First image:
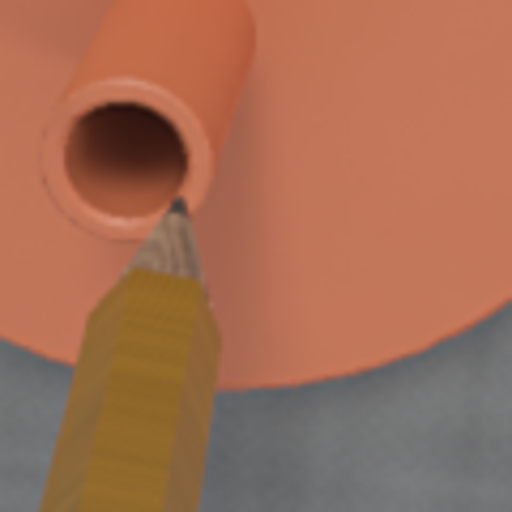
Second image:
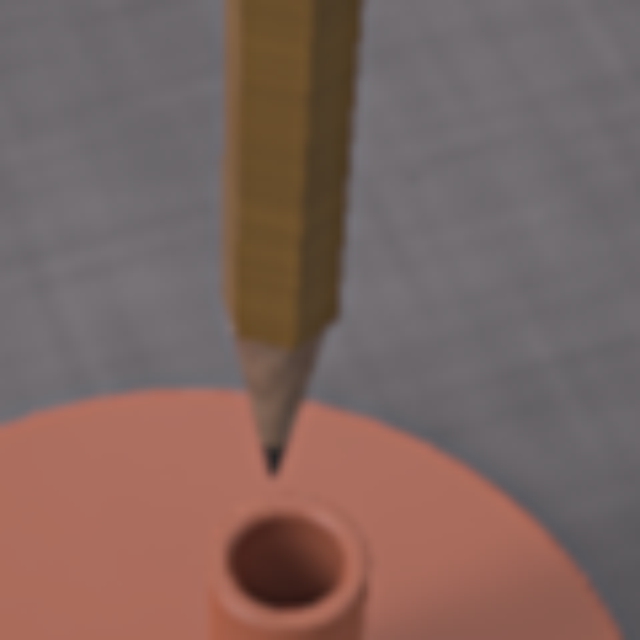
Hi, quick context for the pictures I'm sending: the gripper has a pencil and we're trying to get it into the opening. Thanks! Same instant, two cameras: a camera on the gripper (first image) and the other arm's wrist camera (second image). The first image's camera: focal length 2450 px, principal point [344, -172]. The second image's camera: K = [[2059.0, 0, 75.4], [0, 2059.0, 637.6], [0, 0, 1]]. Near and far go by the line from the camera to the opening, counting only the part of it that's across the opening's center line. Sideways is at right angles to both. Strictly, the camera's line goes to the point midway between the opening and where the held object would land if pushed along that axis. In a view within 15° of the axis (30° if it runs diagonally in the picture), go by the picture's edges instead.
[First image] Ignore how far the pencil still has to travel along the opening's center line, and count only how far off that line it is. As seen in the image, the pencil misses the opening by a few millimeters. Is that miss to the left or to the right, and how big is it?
To the right, 6 mm
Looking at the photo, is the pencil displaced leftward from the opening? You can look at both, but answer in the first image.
No
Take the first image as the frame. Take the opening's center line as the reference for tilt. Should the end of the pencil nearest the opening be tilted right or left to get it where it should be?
right
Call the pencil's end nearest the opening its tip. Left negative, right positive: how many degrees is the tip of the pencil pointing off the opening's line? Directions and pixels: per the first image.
-4.2°
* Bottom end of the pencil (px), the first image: [180, 202]
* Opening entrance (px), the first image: [124, 162]
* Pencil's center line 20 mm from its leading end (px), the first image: [158, 310]
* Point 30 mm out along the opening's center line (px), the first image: [60, 304]
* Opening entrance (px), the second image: [287, 558]
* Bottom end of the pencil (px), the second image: [272, 472]
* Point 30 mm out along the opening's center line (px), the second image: [292, 365]
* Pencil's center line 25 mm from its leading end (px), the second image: [280, 287]
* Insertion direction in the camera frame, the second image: [0.07, 0.52, 0.85]
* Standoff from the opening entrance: 0.6 cm
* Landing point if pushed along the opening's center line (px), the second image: [272, 508]
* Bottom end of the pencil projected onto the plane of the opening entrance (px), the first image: [190, 176]
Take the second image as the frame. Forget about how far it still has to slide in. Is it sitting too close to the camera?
No
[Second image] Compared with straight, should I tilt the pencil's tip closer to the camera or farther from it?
Farther from the camera.
